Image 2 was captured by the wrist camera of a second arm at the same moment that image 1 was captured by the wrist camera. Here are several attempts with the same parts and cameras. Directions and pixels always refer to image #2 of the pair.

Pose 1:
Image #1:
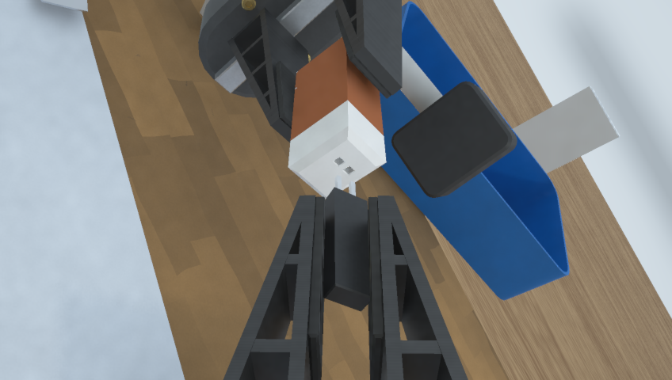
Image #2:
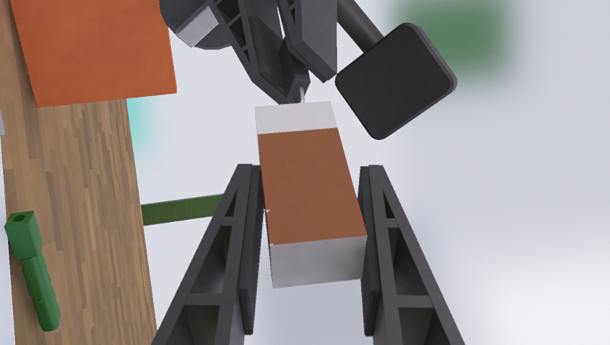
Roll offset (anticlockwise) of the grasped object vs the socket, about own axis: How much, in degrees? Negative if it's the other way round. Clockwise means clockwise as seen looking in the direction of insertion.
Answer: 20
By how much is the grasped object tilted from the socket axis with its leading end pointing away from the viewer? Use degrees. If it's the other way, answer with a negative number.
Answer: -2
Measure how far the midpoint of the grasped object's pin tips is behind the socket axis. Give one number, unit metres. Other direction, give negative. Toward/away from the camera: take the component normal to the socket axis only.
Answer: 0.0011
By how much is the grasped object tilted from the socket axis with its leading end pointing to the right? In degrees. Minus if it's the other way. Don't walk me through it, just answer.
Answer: -1
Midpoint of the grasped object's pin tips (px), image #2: [300, 107]
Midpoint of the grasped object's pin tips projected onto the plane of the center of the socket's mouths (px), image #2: [303, 122]
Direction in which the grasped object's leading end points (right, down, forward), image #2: [0.10, 0.67, -0.74]

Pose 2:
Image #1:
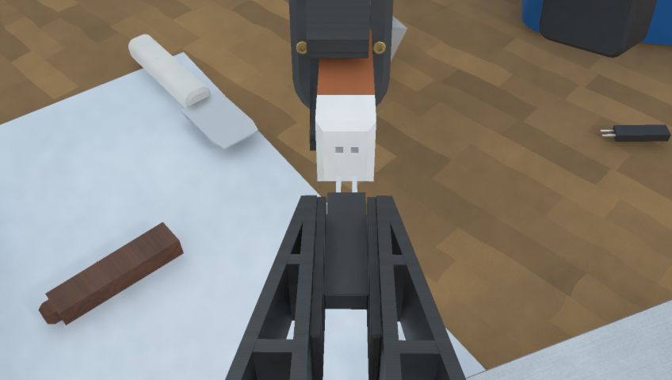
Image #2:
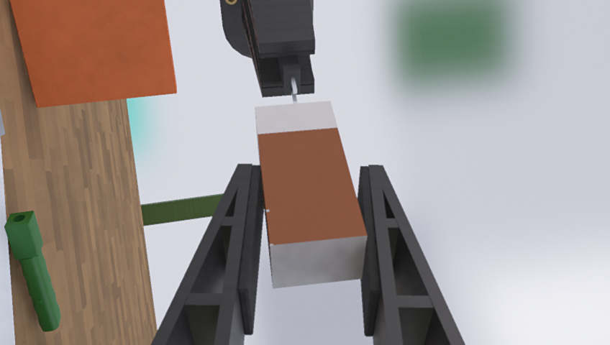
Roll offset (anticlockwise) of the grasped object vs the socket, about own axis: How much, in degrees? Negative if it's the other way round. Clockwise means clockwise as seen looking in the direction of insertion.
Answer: 0
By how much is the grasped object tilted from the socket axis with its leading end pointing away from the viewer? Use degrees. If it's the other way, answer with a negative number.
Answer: 0
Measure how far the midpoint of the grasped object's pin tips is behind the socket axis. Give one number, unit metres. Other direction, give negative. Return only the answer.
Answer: 0.0000
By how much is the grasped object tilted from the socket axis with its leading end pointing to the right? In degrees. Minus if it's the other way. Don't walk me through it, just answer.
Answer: 0
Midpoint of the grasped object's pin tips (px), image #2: [295, 97]
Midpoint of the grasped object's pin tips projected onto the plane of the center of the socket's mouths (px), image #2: [299, 120]
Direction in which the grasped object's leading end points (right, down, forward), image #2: [0.13, 0.69, -0.72]

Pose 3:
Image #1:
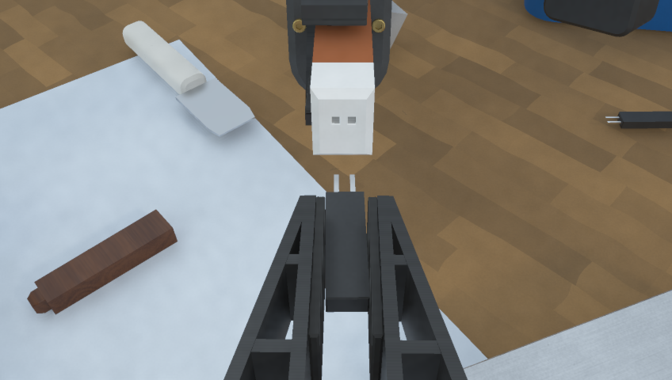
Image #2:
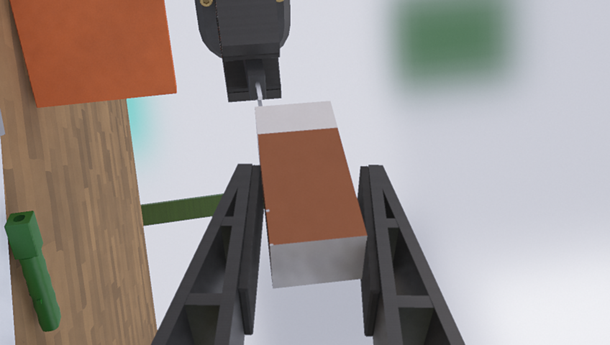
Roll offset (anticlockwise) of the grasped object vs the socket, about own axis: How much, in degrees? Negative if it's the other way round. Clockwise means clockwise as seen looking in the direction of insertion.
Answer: 0
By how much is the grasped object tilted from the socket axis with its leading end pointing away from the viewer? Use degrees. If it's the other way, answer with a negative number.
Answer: 2
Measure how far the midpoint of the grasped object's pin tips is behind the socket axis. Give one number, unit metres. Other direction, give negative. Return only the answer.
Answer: -0.0011
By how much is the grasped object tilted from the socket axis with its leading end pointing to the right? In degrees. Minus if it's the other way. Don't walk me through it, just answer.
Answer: 2
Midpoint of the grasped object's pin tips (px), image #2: [260, 103]
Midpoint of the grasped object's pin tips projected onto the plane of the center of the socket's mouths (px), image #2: [262, 122]
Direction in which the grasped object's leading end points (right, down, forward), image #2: [0.17, 0.70, -0.70]
